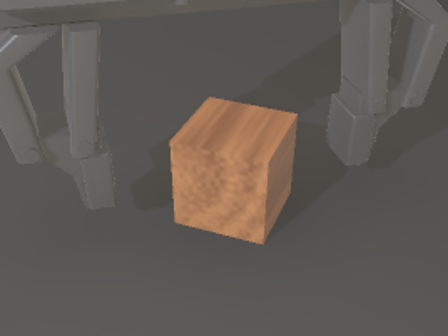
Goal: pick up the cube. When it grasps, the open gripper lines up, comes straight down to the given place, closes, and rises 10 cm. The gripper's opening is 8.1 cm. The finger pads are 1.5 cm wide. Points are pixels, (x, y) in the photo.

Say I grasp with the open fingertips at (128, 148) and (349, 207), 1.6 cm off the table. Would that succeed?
Yes.
